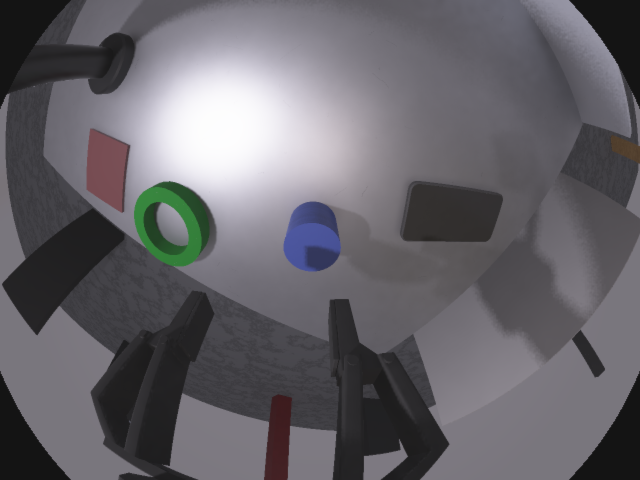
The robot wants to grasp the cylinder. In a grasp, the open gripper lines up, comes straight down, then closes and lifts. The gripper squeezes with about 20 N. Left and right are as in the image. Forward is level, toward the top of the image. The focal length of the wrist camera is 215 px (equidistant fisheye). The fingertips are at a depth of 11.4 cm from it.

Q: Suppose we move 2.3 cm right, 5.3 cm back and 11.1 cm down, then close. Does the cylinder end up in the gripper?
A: No.

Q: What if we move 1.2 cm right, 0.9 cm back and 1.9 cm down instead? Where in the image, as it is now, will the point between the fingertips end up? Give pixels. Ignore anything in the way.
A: (292, 295)

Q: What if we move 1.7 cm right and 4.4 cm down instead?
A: (301, 262)

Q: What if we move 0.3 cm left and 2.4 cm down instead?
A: (268, 280)

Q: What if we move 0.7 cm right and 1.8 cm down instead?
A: (282, 287)
